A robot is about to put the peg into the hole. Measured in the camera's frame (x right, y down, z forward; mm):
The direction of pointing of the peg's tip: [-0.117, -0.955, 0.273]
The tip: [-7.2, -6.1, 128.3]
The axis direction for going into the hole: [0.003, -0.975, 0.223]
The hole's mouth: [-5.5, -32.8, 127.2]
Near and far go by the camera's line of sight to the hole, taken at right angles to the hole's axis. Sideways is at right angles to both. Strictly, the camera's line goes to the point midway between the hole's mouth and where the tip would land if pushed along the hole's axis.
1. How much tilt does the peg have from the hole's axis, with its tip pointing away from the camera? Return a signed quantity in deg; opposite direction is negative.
3
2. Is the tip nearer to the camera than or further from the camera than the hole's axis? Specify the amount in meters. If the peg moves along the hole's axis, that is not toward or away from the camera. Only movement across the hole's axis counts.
Further, 0.0070 m
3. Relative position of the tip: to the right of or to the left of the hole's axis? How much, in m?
Left, 0.0013 m
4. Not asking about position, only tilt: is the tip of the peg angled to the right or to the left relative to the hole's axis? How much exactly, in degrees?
Left, 7°
